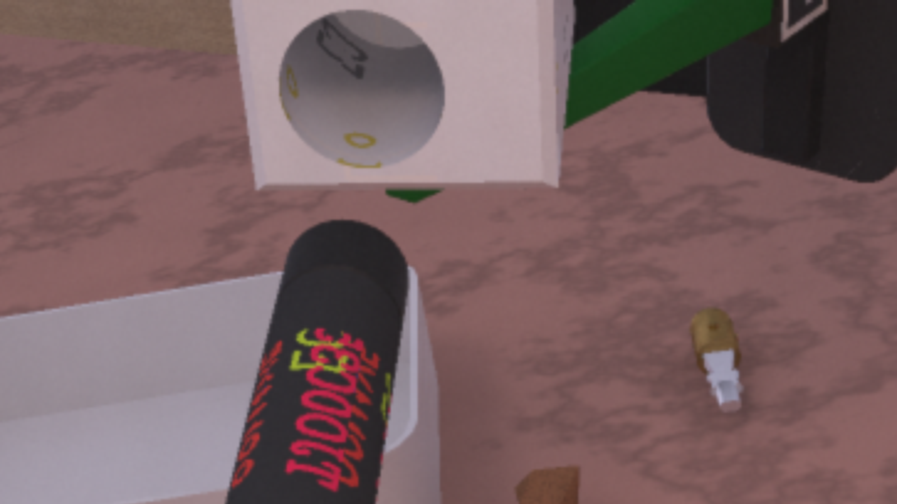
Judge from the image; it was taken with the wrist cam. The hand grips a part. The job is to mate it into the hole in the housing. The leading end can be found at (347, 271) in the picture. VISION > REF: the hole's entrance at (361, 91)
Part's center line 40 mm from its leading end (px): (310, 457)
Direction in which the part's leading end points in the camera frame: [0.04, -0.66, 0.75]
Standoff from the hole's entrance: 13 mm
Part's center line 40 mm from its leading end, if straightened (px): (301, 456)
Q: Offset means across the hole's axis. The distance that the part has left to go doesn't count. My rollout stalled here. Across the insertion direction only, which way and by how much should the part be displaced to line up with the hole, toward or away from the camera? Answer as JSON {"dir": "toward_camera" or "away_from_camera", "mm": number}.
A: {"dir": "toward_camera", "mm": 17}
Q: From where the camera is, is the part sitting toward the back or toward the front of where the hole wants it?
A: back
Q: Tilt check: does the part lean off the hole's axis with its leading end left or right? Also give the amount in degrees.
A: Left, 1°
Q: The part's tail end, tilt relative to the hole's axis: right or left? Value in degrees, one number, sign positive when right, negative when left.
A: 1
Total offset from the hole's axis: 18 mm
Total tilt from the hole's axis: 1°
